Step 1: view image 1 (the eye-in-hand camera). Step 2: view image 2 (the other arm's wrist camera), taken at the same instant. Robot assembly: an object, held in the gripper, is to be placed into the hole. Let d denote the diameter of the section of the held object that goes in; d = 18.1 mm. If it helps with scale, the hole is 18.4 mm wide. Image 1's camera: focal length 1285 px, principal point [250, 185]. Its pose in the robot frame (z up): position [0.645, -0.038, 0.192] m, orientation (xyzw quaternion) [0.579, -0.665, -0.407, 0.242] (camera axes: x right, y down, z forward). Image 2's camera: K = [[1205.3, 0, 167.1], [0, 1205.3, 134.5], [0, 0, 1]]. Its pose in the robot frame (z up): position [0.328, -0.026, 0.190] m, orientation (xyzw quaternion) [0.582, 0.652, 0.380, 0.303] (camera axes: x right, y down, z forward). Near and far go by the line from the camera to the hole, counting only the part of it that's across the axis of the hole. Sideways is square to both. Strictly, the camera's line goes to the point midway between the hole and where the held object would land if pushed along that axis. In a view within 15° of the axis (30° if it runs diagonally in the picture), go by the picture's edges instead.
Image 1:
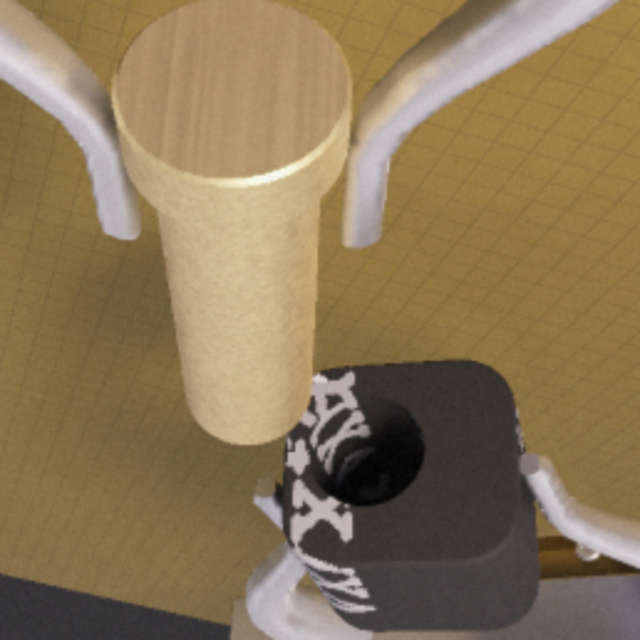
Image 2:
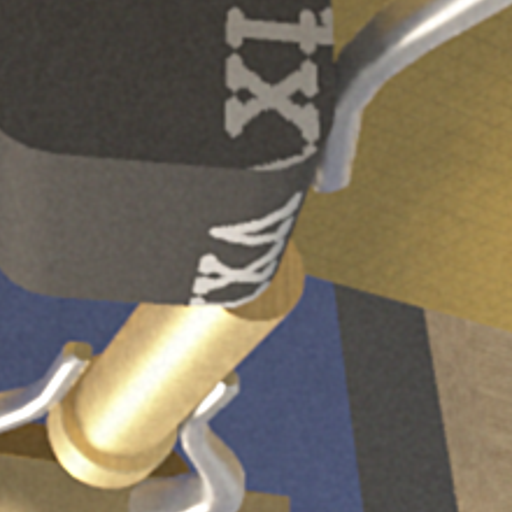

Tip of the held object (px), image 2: [247, 264]
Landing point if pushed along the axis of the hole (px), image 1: [287, 451]
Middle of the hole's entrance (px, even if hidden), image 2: [178, 177]
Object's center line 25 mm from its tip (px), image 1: [243, 303]
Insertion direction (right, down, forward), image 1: [0.26, 0.56, 0.78]
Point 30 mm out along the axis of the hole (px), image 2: [157, 279]
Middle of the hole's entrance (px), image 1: [366, 449]
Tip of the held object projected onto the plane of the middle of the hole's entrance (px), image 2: [274, 182]
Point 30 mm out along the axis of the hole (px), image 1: [324, 361]
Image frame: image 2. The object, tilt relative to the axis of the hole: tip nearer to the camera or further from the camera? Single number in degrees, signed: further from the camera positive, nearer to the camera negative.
5
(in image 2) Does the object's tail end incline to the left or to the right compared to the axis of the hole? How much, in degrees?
13° left
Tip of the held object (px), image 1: [248, 385]
